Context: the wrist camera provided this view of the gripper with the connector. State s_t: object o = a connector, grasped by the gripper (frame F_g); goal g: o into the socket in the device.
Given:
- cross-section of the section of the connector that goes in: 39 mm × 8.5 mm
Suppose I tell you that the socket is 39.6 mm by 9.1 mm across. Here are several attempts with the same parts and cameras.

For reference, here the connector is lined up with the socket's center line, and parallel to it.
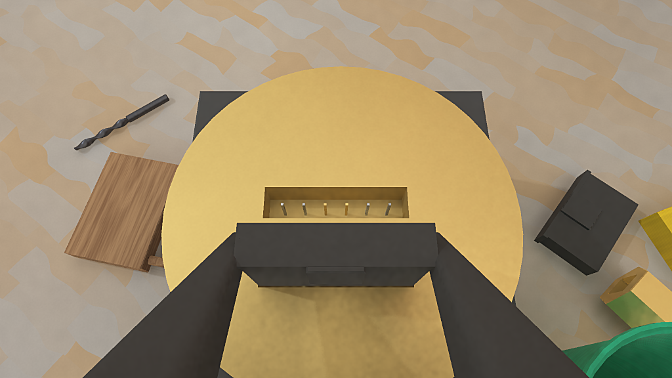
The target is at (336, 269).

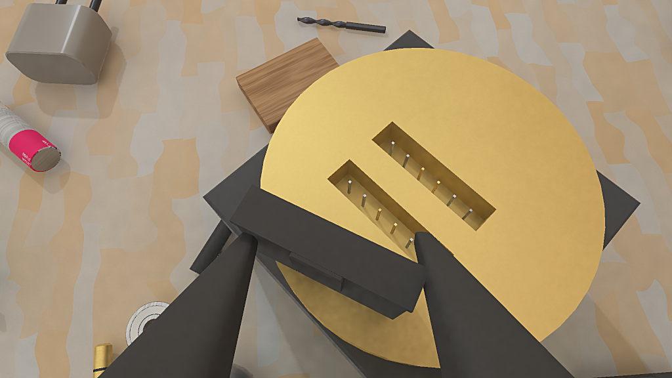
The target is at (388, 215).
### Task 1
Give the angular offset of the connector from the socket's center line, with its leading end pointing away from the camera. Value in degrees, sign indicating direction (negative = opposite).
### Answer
0.0

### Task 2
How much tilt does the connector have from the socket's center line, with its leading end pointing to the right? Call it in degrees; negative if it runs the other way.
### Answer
0.0

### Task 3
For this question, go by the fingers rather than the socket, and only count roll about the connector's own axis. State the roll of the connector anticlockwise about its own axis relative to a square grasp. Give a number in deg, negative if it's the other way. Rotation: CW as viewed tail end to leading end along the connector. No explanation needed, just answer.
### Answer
-26.4
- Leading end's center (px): (329, 269)
